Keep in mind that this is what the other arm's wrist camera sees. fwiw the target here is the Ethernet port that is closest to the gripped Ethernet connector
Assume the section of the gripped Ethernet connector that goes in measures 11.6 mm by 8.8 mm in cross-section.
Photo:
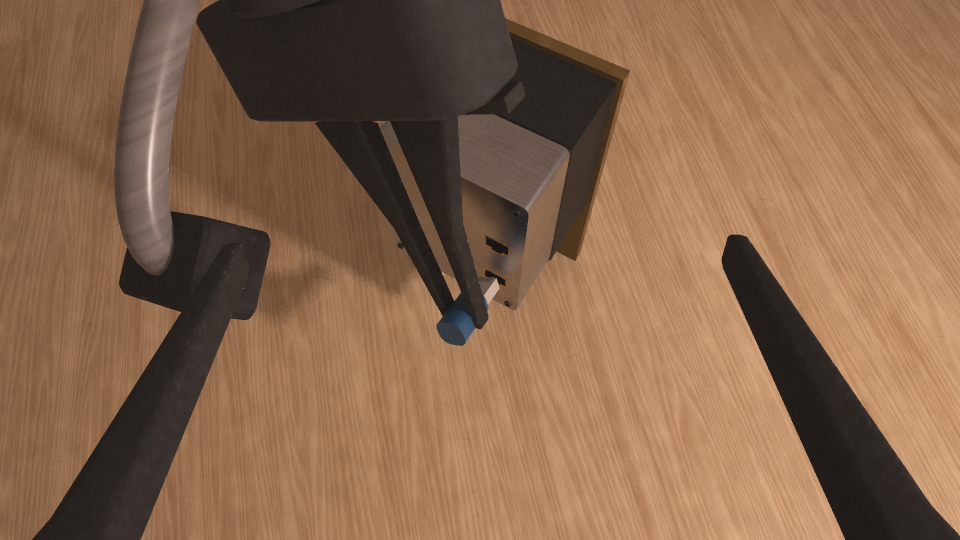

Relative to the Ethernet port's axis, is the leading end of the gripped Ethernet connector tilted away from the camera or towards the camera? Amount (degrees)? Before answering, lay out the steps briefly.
If it were straight, the gripped Ethernet connector would be seen about 66° from end-on
It's seen about 50° from end-on
Its back end leans 66 - 50 = 16° towards the camera, so its leading end points away from the camera
Answer: Away, 16 degrees
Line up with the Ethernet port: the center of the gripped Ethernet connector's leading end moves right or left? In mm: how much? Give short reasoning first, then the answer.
Leading end at x=488, y=281, Ethernet port at x=495, y=277
Gap along the axis ≈ 4.7 mm
Pushed straight in, it lands at x=493, y=274
Its miss has a component of 3.3 px left
Scale that way ≈ 1.93 px/mm
Offset = 3.3 / 1.93 = 1.7 mm
Answer: Right, 1.7 mm
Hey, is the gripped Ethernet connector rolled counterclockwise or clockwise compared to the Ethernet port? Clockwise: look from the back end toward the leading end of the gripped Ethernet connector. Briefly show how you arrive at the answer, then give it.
Across its leading end, its midline runs from x=479, y=280 to x=498, y=282
Matched to the Ethernet port, that would run from x=478, y=276 to x=498, y=286
So it's rolled about 27° counterclockwise
Answer: Counterclockwise
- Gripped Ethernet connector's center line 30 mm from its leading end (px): x=460, y=320
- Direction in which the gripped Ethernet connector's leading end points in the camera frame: [0.46, -0.61, 0.64]
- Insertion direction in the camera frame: [0.52, -0.75, 0.42]
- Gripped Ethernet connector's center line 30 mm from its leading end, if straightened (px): x=457, y=327
